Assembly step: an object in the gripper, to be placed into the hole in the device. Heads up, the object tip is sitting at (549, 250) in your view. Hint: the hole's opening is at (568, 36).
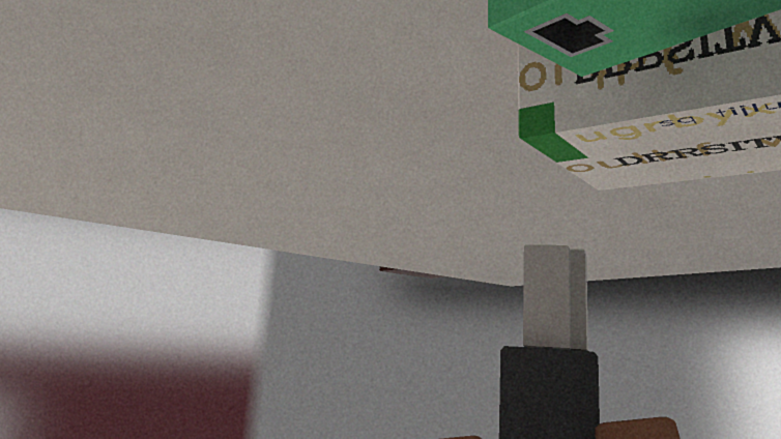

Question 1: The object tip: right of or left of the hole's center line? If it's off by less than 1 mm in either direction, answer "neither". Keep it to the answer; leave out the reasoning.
Left

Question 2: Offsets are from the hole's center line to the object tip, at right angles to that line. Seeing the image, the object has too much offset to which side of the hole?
The left

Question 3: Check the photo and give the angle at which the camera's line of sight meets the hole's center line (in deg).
62

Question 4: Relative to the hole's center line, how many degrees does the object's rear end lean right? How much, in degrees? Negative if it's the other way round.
-2

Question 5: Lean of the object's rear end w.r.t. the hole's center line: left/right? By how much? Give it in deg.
2 deg left

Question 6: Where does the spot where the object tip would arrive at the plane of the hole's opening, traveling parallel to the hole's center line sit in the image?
(543, 35)

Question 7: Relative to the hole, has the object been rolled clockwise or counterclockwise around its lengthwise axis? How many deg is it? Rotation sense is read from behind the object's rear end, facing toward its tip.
31 deg clockwise

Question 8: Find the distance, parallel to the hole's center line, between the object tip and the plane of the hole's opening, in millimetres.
38.2 mm

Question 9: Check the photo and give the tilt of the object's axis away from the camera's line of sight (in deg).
81

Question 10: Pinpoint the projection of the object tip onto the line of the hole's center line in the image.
(578, 251)

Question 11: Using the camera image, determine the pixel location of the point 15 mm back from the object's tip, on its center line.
(550, 349)

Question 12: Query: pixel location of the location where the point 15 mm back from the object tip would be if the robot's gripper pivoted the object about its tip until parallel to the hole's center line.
(552, 349)
